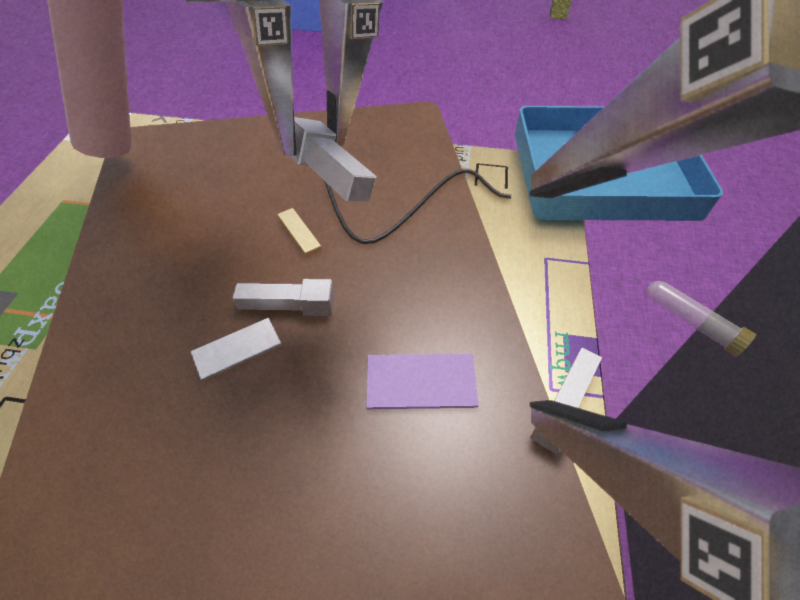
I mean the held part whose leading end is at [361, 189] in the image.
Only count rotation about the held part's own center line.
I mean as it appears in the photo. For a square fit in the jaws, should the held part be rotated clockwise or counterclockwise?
Counterclockwise
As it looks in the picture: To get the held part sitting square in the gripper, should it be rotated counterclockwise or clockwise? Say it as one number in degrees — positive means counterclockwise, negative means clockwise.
16.0
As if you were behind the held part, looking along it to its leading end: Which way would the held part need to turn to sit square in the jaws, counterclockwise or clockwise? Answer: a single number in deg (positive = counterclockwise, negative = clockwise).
-16.0
